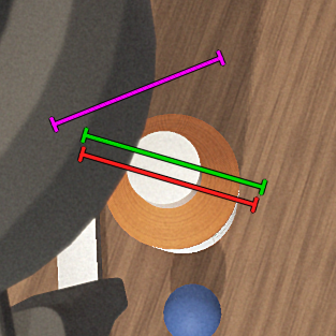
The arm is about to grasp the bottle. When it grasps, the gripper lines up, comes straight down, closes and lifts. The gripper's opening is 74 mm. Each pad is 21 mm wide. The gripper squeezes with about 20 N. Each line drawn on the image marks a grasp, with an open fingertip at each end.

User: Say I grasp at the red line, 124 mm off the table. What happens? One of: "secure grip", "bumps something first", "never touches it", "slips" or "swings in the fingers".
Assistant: secure grip
